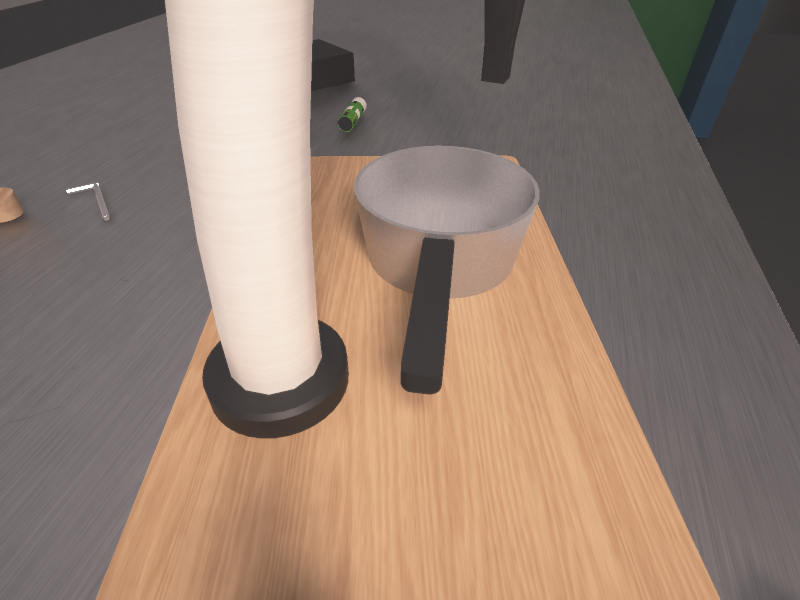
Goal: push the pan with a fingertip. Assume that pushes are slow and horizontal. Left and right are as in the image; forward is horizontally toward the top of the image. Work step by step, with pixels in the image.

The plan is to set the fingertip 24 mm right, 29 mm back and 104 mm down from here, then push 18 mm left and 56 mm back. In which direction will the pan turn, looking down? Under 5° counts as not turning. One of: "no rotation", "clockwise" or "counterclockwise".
Center of mass: (442, 231)
Path: (509, 199) to (500, 231)
Looking along the push, its line passes 45 mm left of the center of mass.
Pushing on the left turns it clockwise.
Answer: clockwise
